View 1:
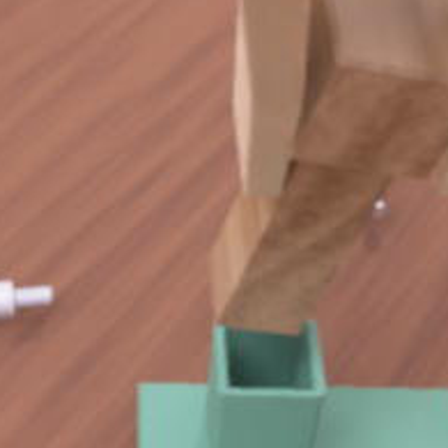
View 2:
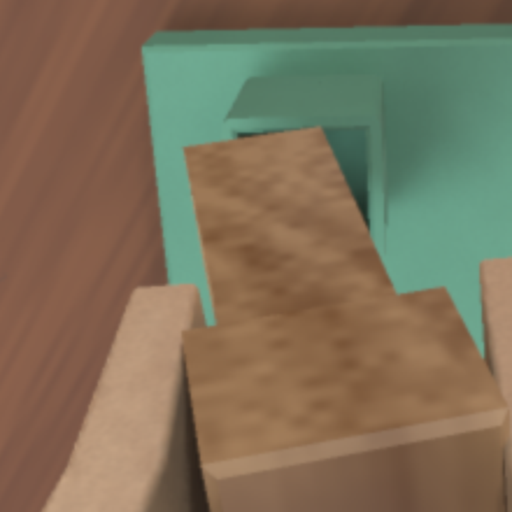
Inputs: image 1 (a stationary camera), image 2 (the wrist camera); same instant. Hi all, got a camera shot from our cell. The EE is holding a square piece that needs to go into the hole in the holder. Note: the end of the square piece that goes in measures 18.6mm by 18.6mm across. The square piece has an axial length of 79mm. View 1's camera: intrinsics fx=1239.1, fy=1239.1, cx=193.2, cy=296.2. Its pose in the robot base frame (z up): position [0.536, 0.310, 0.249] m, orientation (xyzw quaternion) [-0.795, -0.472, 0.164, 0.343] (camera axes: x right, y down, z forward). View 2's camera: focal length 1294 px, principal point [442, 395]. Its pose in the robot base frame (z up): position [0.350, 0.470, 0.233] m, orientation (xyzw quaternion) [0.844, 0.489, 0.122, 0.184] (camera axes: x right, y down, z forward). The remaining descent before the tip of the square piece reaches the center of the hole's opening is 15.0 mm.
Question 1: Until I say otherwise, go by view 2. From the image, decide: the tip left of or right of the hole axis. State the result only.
Left
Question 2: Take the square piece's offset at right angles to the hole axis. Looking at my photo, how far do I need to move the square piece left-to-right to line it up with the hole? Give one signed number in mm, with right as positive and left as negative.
+5.7 mm
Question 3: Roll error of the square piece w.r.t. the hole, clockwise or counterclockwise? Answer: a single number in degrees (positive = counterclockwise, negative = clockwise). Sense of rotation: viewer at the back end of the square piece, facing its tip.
3
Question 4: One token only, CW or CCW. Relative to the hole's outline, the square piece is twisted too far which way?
CCW
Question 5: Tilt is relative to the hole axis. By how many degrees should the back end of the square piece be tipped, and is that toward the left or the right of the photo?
14°, toward the left.
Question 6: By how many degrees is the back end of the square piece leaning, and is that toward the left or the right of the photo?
14°, toward the right.
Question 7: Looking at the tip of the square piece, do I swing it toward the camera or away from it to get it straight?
Away
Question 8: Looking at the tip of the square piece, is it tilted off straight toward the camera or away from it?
Toward
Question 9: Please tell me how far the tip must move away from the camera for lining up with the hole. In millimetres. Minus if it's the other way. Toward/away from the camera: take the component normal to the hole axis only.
2.0
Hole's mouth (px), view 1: [269, 355]
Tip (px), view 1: [253, 295]
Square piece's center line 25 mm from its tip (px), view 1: [292, 222]
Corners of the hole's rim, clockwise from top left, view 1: [225, 323], [307, 325], [314, 388], [228, 386]
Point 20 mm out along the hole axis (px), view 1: [279, 291]
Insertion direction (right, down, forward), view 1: [-0.06, 0.70, 0.71]
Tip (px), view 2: [261, 200]
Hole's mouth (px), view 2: [305, 194]
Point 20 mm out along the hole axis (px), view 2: [295, 237]
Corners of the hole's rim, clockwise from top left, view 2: [236, 133], [365, 130], [370, 252], [247, 255]
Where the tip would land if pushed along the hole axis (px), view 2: [271, 170]
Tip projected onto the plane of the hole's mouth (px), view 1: [246, 341]
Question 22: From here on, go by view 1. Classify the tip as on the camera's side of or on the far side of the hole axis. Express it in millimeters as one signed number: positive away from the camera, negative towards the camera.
2.9
